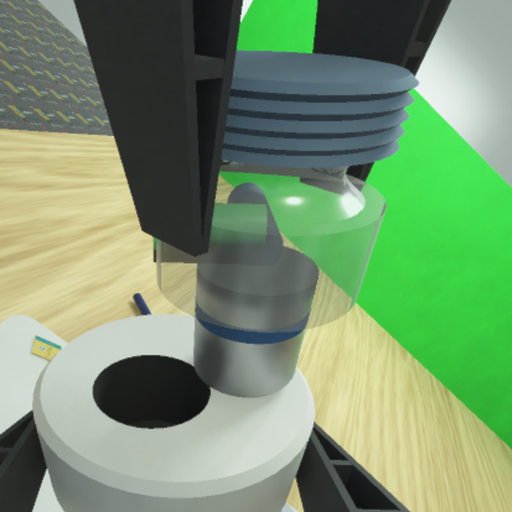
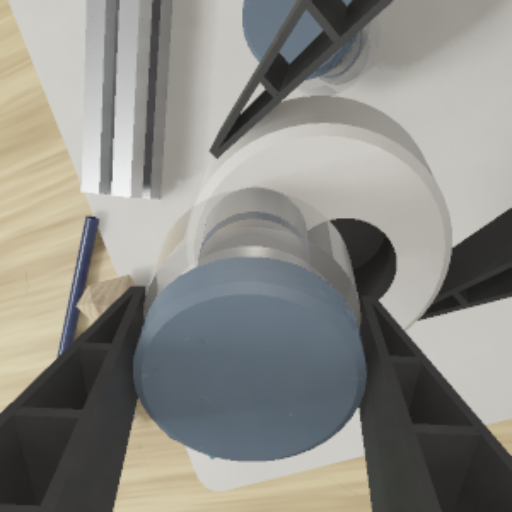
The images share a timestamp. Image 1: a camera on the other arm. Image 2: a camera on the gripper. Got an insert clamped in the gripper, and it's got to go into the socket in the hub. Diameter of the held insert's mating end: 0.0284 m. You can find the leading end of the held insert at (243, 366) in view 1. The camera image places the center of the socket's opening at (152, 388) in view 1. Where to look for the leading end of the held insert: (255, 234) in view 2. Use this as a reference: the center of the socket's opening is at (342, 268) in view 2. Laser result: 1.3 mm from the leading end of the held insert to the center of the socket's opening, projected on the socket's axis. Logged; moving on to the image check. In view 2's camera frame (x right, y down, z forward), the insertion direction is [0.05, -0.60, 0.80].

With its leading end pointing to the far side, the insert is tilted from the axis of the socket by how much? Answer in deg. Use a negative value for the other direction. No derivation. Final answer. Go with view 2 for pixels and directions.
-1
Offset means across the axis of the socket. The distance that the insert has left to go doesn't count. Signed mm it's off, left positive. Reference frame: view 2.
24 mm
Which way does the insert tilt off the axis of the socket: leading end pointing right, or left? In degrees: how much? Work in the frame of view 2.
2° left
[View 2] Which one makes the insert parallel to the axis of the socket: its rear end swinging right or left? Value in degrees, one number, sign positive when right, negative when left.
-2
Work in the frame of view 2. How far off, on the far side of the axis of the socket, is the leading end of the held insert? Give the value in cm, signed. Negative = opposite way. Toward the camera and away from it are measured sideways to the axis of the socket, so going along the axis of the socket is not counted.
-1.2
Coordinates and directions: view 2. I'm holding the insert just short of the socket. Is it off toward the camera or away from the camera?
It's off toward the camera.
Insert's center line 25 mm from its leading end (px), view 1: (255, 281)
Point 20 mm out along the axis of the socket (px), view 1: (151, 320)
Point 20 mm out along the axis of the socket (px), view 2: (346, 305)
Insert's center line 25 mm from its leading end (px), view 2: (253, 280)
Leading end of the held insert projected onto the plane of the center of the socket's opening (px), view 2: (256, 232)
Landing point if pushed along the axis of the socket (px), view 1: (242, 370)
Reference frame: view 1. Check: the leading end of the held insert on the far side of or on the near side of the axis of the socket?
Far side
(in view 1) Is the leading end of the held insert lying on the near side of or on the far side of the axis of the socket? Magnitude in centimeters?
1.2 cm to the far side
